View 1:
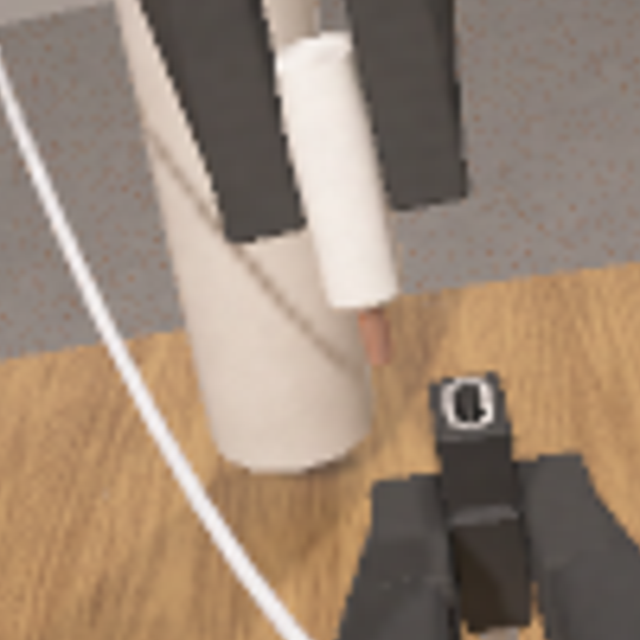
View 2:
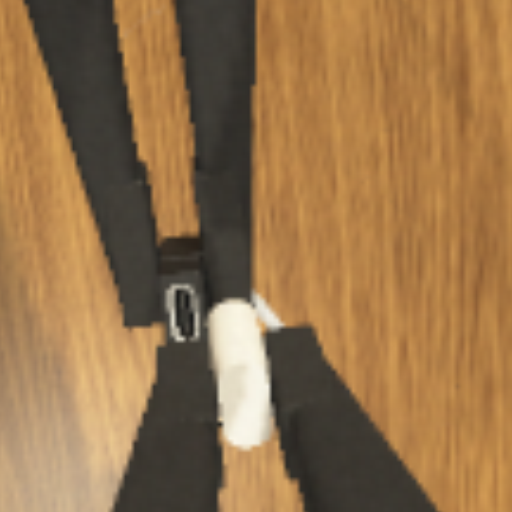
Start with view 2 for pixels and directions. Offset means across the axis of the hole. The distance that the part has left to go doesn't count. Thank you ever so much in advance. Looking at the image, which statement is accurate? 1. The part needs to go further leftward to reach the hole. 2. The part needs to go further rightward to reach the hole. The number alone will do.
1
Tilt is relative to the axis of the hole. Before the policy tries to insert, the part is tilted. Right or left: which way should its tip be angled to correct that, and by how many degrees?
Right, 3 degrees
